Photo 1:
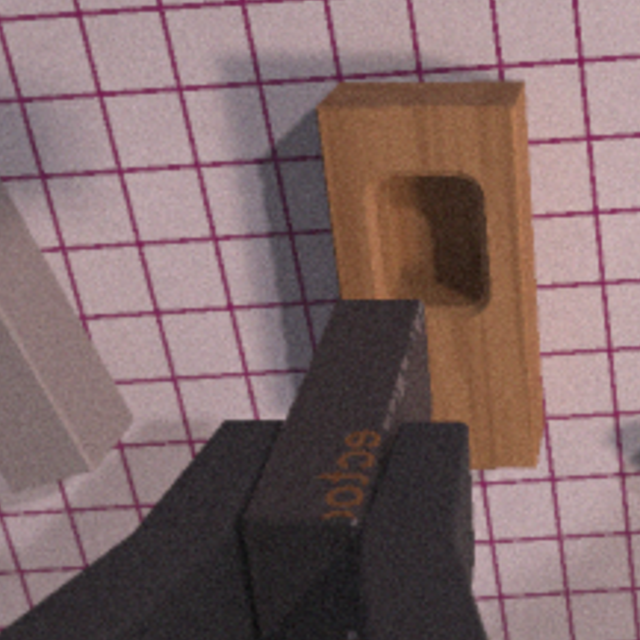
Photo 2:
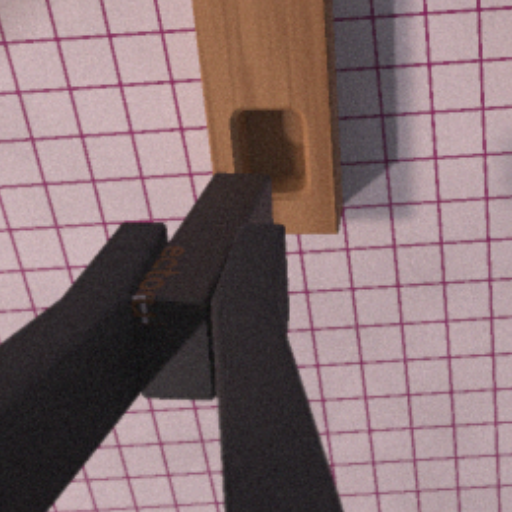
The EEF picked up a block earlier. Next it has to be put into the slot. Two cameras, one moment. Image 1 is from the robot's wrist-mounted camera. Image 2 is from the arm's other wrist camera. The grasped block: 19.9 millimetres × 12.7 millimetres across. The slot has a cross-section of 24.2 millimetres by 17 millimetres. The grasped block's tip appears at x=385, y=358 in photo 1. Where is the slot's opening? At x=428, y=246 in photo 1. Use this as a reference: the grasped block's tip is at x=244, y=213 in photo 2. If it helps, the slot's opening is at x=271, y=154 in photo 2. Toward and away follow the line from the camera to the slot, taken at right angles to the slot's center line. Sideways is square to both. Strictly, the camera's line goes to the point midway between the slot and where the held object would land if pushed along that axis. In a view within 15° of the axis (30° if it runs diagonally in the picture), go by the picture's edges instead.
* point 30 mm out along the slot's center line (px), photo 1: x=395, y=318
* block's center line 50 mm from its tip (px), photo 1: x=313, y=584
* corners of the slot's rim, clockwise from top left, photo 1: x=371, y=179, x=473, y=178, x=483, y=310, x=386, y=311
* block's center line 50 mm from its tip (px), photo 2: x=176, y=344
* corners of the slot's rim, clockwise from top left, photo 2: x=234, y=112, x=300, y=111, x=306, y=194, x=243, y=195
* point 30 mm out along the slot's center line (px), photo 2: x=251, y=208
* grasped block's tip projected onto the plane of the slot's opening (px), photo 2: x=271, y=144
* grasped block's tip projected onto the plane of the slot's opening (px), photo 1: x=428, y=261
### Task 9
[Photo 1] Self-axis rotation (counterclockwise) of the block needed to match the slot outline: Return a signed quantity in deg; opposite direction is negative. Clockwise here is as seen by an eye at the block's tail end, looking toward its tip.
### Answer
+1.5
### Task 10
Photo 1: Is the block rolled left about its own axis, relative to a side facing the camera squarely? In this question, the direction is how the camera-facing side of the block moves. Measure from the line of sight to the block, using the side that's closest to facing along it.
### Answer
yes
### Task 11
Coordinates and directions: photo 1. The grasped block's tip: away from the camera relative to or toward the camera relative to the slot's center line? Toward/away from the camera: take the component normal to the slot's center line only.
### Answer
away
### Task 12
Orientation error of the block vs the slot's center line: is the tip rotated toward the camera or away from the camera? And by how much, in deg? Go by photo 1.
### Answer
toward, 1.9°
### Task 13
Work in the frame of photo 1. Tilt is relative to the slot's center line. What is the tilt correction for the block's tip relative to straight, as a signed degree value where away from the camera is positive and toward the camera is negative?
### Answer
+1.9°
